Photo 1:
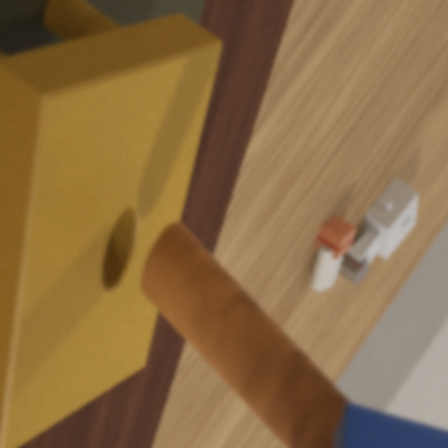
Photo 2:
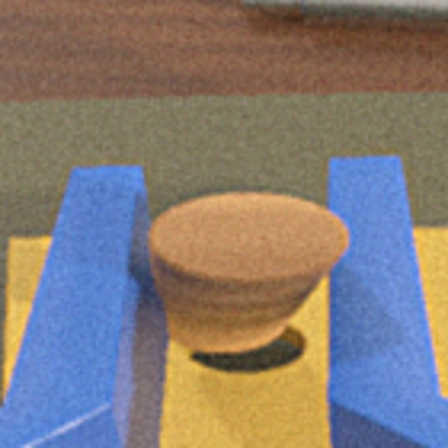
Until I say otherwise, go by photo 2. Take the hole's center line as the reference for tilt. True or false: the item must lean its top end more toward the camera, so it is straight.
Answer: False
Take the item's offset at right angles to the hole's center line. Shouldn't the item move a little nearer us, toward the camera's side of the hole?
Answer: Yes
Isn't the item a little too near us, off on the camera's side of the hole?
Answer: No
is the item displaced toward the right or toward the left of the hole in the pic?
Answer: toward the left
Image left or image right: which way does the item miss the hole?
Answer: Image left
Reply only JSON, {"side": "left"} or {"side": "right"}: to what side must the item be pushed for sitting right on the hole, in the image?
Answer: {"side": "right"}
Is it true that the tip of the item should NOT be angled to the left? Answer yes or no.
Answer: yes
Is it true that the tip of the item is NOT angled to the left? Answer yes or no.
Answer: no
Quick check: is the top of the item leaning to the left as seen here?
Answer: No.
